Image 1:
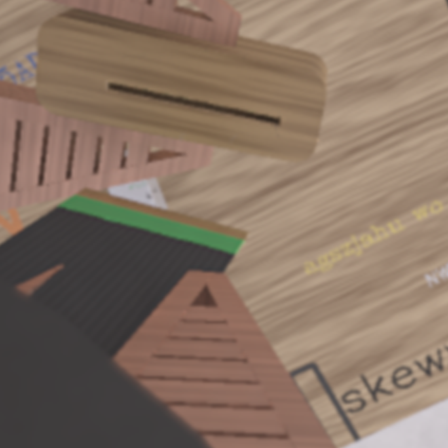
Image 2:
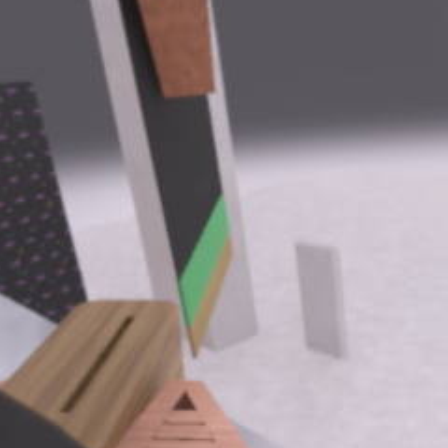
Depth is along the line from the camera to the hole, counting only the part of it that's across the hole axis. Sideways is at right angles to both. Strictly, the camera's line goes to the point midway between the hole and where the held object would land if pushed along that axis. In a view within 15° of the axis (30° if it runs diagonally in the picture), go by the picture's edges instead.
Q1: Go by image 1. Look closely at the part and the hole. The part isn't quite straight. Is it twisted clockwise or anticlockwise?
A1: clockwise
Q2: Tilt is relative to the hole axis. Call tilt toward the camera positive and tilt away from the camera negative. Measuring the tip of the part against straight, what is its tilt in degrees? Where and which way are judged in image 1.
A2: -2°
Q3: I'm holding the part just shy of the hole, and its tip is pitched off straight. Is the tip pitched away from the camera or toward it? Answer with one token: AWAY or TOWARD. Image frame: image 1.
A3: AWAY
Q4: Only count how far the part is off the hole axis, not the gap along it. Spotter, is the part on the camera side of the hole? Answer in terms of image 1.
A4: No
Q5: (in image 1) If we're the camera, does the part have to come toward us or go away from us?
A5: toward us
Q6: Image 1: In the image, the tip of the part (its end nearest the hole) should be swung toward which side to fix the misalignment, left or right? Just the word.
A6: left
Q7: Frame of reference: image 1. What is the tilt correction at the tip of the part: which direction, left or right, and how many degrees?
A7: Left, 9°
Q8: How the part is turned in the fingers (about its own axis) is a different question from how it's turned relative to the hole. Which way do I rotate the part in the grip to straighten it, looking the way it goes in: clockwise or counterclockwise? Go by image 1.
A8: counterclockwise
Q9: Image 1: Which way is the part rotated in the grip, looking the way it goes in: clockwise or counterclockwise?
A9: clockwise
